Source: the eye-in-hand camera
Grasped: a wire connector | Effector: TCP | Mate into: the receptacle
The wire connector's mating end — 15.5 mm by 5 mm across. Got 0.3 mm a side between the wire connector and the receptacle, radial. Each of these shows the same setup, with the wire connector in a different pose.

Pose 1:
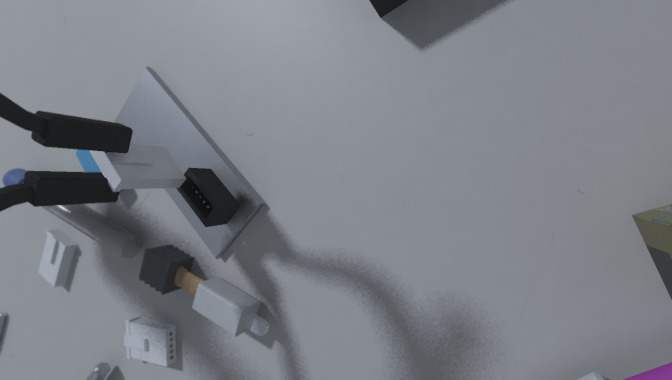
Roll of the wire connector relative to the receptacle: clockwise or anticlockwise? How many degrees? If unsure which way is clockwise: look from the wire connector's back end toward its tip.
6° clockwise
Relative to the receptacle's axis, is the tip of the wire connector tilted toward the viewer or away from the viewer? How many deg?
0°
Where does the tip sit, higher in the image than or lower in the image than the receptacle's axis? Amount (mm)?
10.7 mm higher
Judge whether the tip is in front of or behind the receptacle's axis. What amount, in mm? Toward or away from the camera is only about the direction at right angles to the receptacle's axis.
11.5 mm behind
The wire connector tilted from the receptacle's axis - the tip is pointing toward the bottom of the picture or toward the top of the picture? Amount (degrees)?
0°
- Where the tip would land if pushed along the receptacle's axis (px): [173, 167]

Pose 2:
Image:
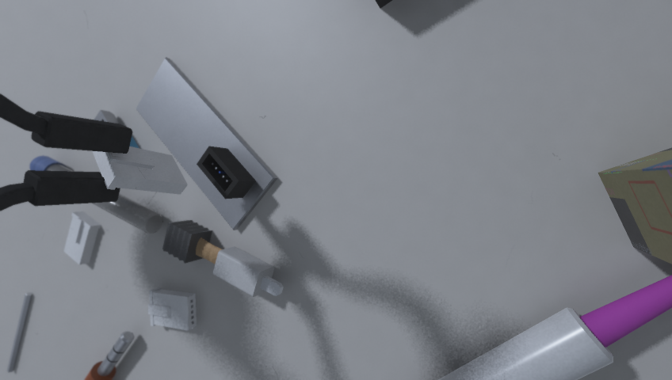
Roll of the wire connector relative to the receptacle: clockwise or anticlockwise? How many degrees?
2° clockwise
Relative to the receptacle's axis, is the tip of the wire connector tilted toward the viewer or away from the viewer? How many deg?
7° toward
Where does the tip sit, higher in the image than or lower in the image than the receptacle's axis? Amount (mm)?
1.3 mm lower
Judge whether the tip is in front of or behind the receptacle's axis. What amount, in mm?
5.6 mm behind
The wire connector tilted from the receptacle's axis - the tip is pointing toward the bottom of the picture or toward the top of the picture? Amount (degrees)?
7° down
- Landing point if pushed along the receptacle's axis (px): [206, 175]

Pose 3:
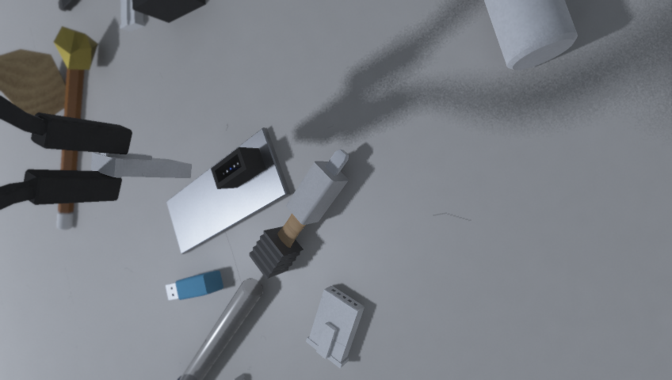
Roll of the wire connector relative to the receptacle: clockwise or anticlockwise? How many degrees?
33° clockwise
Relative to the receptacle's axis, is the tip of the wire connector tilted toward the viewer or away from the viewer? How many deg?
2° toward
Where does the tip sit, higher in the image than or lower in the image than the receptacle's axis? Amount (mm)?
0.2 mm higher
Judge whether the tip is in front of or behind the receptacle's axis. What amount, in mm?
0.1 mm in front
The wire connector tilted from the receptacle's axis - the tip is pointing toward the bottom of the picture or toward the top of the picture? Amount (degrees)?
3° down
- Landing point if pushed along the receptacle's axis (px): [227, 168]

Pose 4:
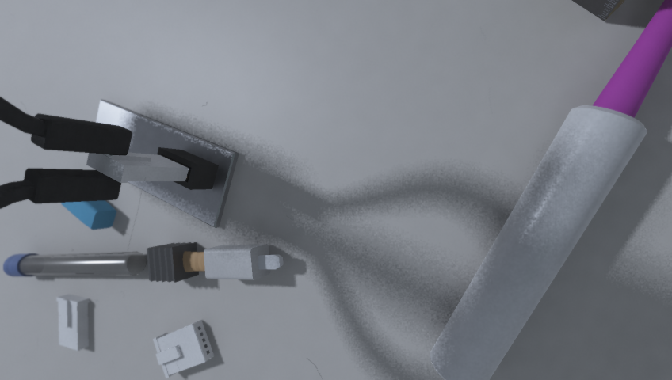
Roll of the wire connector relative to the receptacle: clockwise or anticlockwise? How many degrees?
0°
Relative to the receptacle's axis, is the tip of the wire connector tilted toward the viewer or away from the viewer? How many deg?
0°
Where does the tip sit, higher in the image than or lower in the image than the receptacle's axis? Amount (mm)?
0.0 mm
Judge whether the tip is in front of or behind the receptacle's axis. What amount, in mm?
0.0 mm
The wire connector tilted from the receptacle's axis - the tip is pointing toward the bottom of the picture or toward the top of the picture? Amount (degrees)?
0°
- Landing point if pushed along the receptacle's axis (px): [174, 168]

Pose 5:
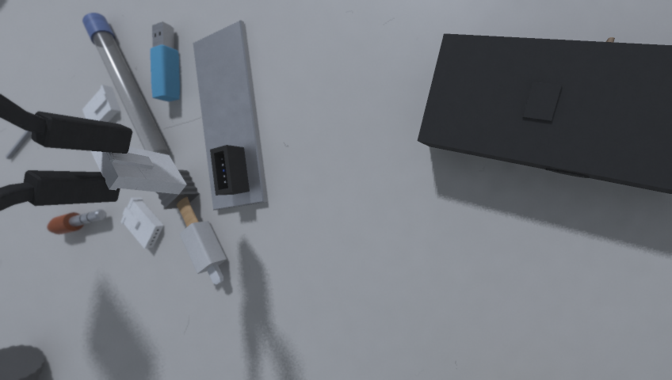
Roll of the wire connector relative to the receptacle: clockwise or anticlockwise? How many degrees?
36° anticlockwise
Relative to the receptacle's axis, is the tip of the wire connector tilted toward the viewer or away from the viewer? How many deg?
1° toward
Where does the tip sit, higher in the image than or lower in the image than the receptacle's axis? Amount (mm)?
2.3 mm lower
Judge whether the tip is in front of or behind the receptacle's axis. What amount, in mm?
0.6 mm in front
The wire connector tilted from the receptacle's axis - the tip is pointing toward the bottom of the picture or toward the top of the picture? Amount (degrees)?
7° down
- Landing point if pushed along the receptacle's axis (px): [221, 175]

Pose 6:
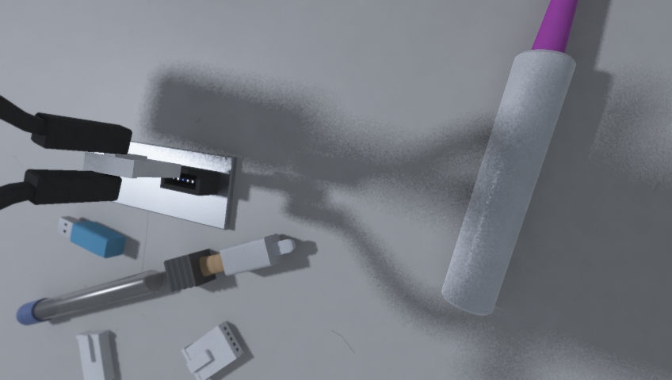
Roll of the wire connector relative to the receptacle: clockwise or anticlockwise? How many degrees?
0°
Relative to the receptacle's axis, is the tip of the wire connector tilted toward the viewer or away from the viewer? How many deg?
11° away
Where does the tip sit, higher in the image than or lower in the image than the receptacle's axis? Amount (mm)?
4.5 mm higher
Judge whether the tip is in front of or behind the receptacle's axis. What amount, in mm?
0.8 mm in front
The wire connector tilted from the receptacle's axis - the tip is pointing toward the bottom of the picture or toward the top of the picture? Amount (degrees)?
0°
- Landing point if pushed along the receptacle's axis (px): [181, 168]

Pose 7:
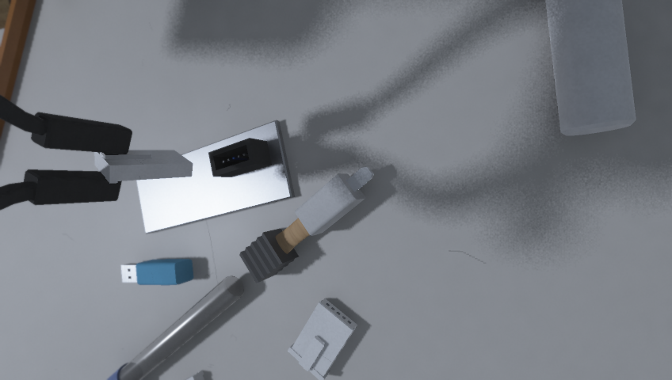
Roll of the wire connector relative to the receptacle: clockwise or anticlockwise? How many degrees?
33° clockwise
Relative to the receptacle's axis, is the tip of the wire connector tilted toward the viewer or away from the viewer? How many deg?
19° toward
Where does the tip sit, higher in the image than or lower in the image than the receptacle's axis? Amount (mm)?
3.1 mm lower
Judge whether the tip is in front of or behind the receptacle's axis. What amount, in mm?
10.9 mm behind
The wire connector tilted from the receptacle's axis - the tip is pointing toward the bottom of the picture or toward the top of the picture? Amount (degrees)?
6° up
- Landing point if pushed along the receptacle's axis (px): [207, 164]

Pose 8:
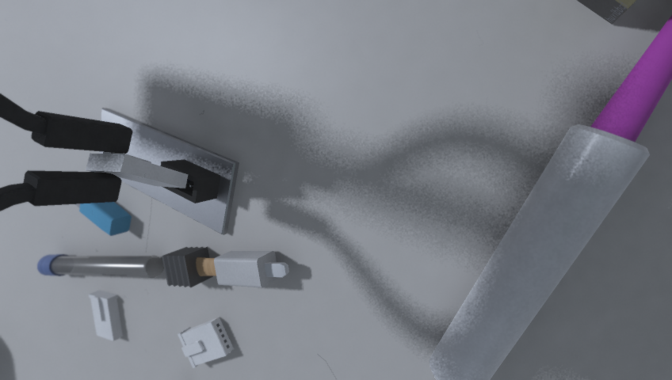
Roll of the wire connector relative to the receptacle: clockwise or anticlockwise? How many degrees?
17° anticlockwise
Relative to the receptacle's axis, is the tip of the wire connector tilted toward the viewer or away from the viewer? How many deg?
4° away
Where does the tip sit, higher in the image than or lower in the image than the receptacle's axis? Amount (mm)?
0.8 mm higher
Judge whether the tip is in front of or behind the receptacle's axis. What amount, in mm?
1.6 mm in front
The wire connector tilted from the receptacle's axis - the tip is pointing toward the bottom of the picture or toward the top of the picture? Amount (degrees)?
20° down
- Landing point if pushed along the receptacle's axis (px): [180, 179]
